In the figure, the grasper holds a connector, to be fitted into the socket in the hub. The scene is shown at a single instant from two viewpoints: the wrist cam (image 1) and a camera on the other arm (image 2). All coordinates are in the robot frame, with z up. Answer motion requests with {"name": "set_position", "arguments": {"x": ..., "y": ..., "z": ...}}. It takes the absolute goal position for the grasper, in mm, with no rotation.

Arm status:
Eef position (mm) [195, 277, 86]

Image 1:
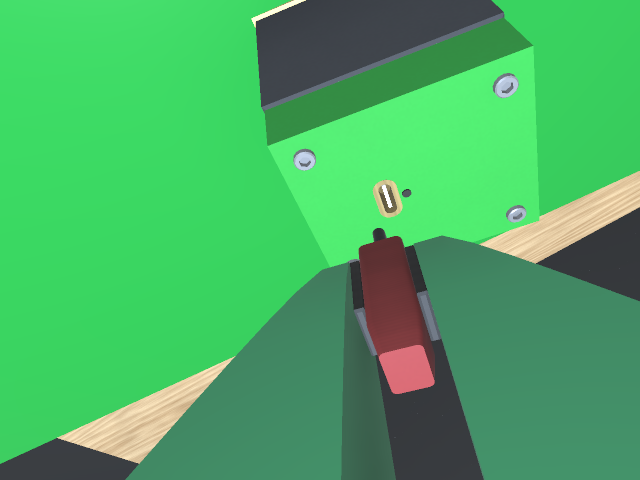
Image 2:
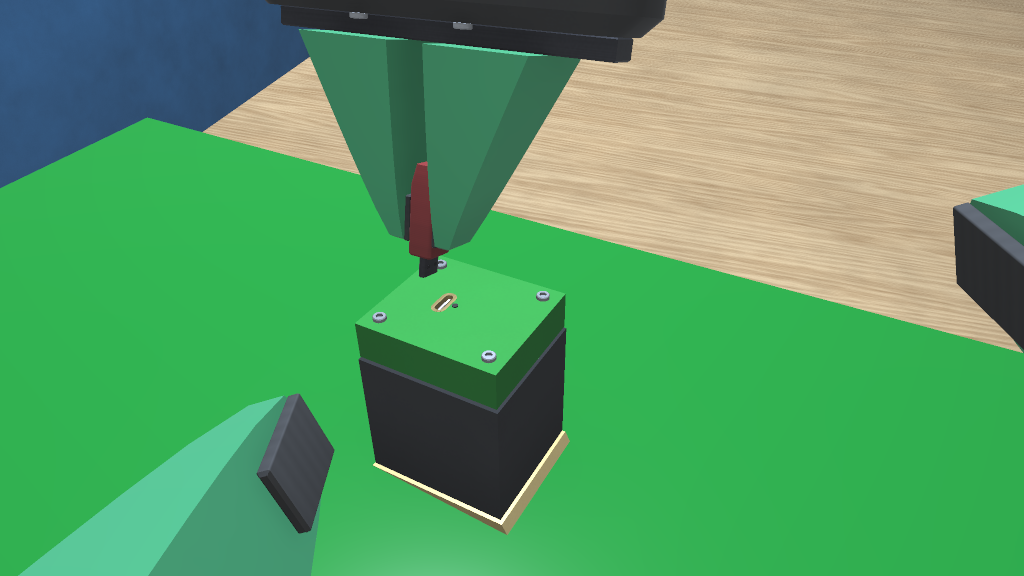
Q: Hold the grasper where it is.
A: {"name": "set_position", "arguments": {"x": 195, "y": 277, "z": 86}}
